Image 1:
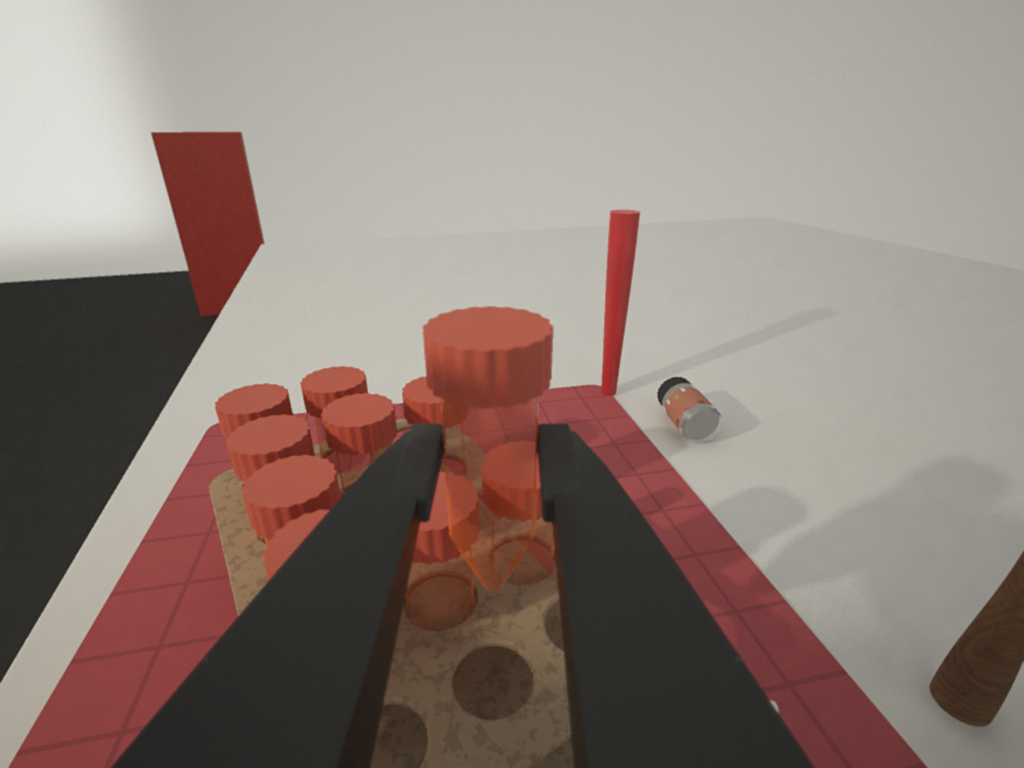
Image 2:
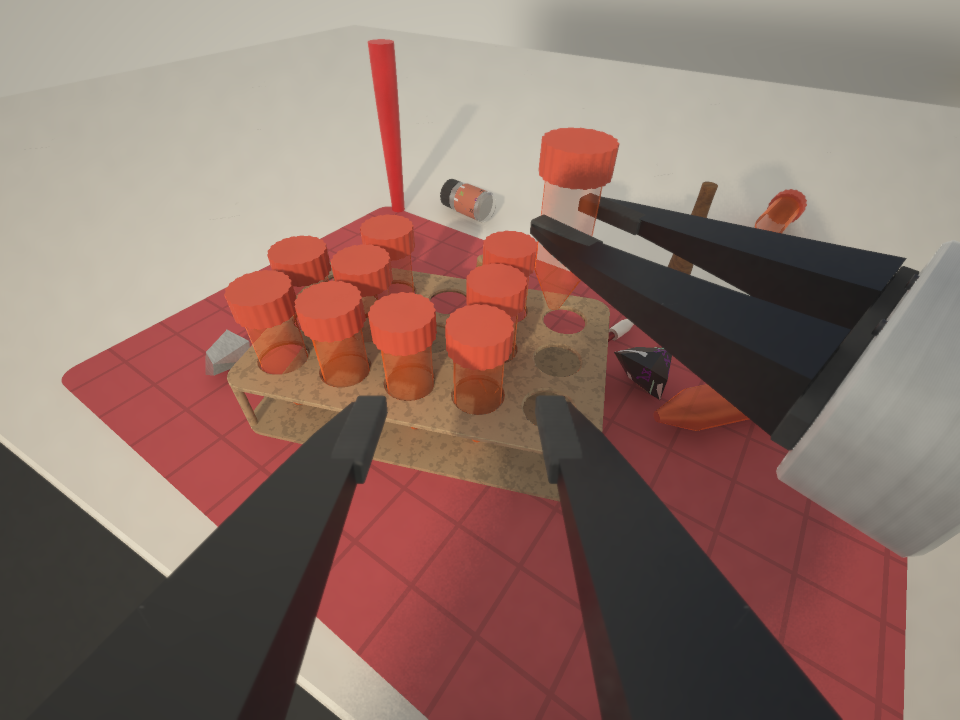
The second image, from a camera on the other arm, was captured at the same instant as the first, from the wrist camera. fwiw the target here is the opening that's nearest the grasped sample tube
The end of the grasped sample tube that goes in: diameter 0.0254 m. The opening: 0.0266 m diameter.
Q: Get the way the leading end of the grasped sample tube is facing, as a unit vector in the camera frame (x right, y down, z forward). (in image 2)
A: [-0.02, 0.72, 0.69]

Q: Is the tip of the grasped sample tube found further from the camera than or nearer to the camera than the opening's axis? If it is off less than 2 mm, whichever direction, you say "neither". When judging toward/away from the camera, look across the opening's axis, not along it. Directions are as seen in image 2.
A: Further

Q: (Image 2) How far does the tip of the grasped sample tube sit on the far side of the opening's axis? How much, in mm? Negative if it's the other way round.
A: 5

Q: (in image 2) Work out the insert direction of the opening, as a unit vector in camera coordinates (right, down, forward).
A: [-0.02, 0.72, 0.69]

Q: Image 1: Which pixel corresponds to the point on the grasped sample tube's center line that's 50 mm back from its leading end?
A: (490, 449)

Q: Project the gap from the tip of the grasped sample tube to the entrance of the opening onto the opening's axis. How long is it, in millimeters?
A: 33 mm

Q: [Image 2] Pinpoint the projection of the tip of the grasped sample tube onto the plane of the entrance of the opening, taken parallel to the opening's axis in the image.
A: (546, 351)

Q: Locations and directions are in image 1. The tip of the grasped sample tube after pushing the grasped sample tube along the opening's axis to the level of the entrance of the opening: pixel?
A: (495, 652)

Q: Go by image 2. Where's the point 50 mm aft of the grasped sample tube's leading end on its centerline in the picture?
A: (567, 220)

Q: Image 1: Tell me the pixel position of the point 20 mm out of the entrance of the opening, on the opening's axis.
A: (491, 634)

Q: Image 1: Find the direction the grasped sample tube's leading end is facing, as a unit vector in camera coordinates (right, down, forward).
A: [0.00, 0.90, 0.44]

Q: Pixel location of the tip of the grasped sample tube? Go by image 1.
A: (493, 583)

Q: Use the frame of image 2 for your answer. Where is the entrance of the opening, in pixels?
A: (557, 359)

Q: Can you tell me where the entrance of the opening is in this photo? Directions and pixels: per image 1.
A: (492, 676)

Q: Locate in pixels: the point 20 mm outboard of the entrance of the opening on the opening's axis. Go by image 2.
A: (562, 332)

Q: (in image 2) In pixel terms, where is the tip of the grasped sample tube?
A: (553, 306)

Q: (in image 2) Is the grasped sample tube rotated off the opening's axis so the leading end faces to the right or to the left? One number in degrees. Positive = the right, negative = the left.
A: 0

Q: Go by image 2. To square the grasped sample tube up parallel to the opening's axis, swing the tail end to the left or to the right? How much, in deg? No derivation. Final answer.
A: 0°

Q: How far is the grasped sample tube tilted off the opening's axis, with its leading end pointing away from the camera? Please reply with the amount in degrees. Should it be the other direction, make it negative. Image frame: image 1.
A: 0

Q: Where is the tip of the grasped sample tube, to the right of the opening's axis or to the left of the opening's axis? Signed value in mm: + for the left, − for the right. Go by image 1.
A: -1

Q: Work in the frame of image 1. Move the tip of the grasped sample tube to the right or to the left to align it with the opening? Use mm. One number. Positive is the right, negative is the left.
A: -1
